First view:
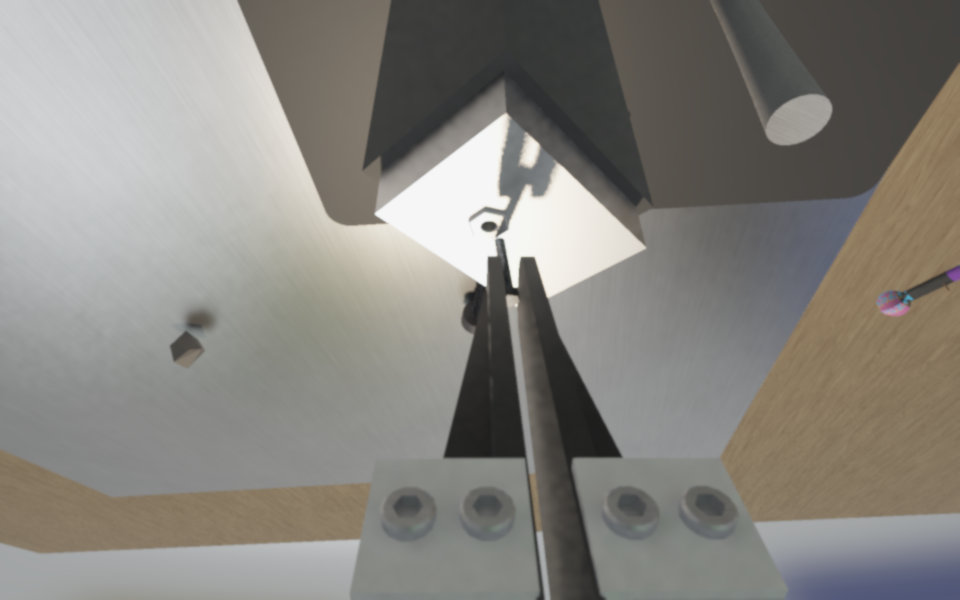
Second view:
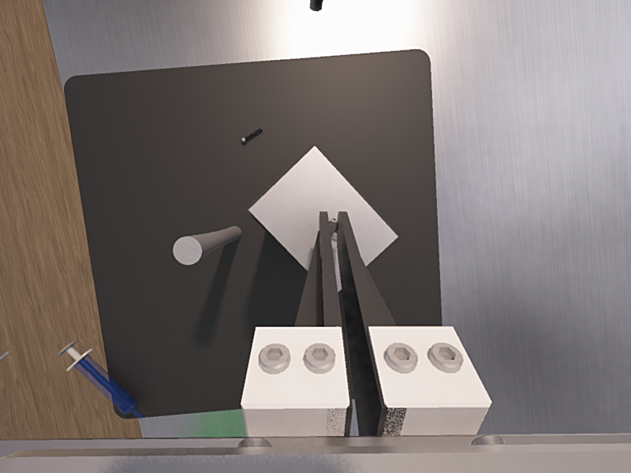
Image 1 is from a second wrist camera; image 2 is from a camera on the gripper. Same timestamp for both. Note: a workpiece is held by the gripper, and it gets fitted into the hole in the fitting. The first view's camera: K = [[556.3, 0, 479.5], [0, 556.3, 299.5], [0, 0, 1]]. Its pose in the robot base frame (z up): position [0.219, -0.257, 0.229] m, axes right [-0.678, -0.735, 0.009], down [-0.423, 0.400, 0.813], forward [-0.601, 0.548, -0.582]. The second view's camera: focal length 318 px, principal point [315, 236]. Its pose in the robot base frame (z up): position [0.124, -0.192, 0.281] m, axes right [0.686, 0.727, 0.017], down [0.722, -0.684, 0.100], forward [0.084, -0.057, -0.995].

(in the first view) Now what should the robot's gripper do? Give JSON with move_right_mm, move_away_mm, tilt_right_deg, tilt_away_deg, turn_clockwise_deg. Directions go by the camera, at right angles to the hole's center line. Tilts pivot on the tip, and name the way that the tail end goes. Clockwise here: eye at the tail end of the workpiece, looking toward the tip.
{"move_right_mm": -2.5, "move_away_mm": -4.5, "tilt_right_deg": -5, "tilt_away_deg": 3, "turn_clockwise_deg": 0}
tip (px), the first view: [499, 241]
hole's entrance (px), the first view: [489, 226]
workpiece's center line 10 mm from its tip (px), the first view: [504, 270]
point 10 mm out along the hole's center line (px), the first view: [489, 257]
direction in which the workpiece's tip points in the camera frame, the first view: [-0.10, -0.77, 0.63]
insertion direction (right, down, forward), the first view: [-0.01, -0.81, 0.58]
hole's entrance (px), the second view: [339, 230]
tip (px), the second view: [333, 221]
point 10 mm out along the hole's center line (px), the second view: [341, 232]
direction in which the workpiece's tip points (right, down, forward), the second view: [0.07, -0.16, 0.98]
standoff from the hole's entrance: 1 mm
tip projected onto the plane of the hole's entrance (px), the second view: [333, 221]
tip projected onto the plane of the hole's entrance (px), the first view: [499, 238]

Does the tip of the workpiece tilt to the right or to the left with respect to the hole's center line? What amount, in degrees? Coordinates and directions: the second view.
right, 5°

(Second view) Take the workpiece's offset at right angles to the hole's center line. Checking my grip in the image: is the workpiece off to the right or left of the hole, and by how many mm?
Left, 3 mm

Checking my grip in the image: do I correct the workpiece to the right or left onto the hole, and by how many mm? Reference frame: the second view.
Right, 3 mm
